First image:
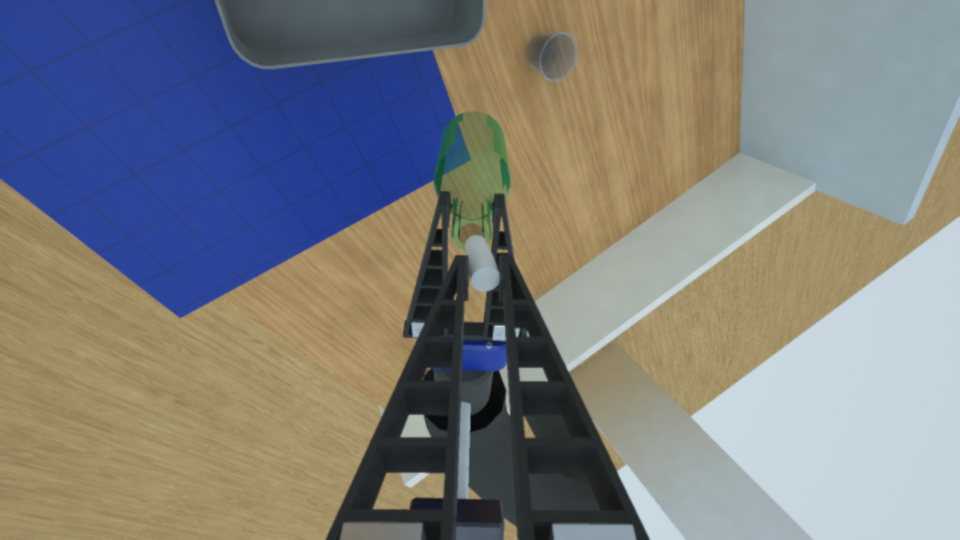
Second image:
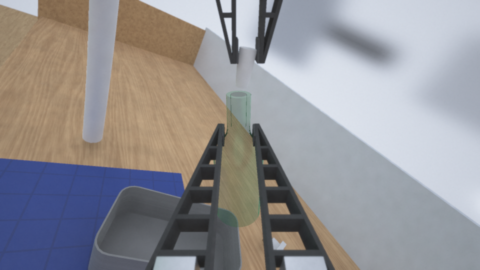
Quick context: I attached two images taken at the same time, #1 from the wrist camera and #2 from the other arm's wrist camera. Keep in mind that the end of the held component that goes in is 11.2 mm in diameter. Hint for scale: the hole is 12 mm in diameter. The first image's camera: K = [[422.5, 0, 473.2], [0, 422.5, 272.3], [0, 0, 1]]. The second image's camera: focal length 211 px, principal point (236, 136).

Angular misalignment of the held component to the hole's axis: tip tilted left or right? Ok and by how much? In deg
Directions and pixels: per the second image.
10 degrees left
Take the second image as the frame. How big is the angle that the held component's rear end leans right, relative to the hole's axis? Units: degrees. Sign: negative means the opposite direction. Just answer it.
+10
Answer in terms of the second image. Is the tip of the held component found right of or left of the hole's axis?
right
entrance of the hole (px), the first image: (471, 235)
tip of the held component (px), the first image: (475, 243)
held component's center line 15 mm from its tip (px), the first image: (481, 263)
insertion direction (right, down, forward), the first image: [0.01, -0.59, 0.81]
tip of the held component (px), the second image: (241, 86)
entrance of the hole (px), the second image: (238, 94)
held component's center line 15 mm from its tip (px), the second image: (245, 65)
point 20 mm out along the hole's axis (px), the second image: (238, 66)
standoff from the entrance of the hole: 6 mm
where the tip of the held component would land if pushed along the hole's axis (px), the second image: (241, 94)
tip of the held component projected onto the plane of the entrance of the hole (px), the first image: (475, 236)
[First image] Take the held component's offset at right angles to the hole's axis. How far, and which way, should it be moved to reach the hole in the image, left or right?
2 mm left
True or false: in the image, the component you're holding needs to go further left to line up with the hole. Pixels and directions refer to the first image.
True
